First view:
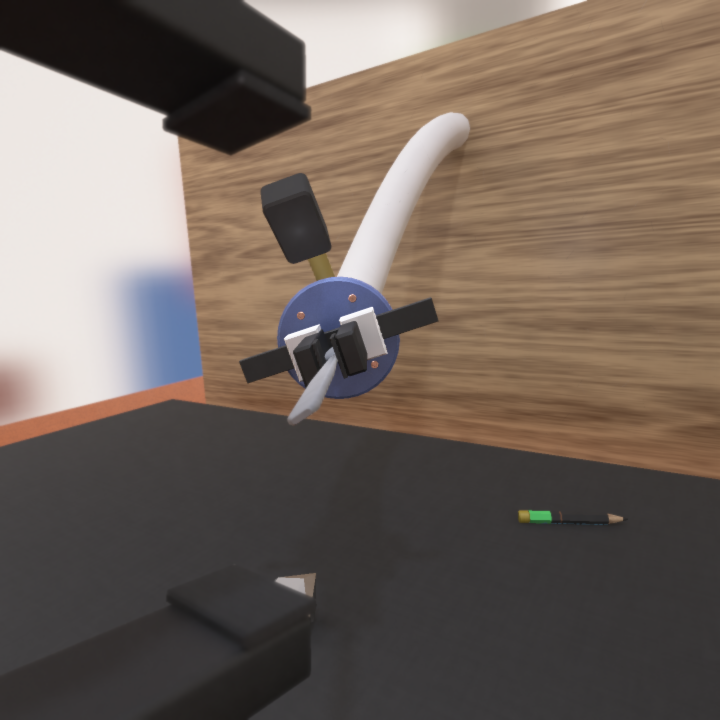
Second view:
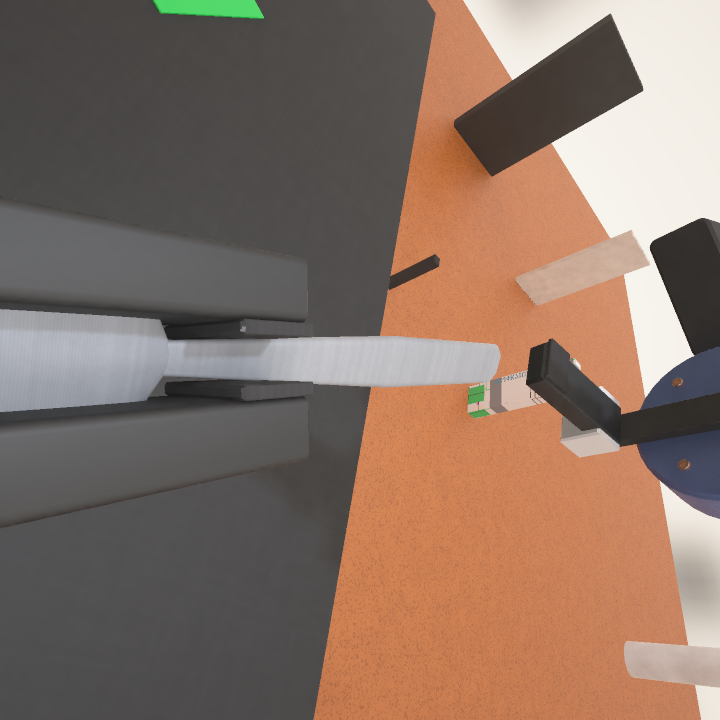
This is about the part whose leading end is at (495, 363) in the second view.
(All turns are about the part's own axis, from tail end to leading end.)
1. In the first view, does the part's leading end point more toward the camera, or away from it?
Toward
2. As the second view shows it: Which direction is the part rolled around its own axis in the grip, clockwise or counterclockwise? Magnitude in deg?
Clockwise, 16.3°
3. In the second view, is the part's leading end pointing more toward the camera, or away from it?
Away
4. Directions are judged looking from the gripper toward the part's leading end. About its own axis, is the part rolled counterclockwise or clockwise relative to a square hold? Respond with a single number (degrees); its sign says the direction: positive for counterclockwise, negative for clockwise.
-16.3
